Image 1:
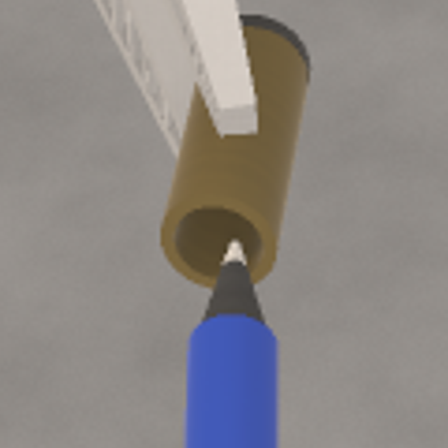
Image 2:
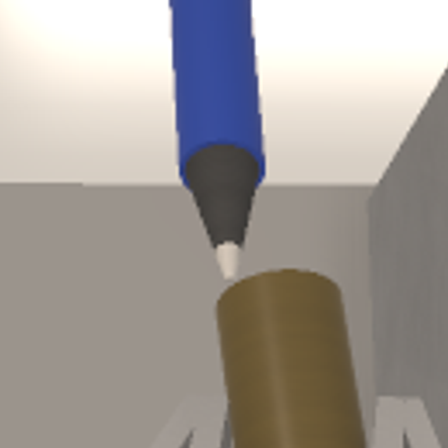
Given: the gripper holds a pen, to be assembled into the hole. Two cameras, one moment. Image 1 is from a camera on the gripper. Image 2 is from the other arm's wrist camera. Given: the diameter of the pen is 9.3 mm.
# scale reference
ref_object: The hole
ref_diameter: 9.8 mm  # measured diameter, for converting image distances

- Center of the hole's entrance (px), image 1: x=218, y=244
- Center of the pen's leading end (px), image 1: x=235, y=244
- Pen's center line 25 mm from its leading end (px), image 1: x=232, y=418
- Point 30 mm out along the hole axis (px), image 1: x=178, y=436
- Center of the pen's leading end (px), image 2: x=230, y=280
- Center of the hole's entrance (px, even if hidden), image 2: x=279, y=305
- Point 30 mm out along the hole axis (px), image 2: x=244, y=70
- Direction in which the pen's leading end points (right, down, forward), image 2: [0.13, 0.84, -0.53]
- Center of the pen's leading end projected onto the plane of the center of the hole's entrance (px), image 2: x=236, y=324
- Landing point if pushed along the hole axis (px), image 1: x=241, y=212
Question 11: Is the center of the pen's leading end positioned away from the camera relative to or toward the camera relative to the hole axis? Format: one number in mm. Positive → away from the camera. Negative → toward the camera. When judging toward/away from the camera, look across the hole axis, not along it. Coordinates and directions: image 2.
2.6
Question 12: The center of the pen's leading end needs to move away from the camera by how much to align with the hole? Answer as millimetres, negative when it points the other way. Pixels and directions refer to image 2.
-2.6
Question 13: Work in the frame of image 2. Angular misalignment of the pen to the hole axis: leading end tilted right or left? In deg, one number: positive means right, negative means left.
-3
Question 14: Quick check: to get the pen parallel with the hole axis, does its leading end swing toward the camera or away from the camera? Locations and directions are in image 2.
Away
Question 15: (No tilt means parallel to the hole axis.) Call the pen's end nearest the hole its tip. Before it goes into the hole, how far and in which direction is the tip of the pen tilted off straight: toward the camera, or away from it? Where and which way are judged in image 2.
7° toward the camera
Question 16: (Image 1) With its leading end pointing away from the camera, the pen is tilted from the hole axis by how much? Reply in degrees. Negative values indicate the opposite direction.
-1
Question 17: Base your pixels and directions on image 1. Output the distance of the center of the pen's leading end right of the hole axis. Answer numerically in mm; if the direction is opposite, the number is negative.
1.7
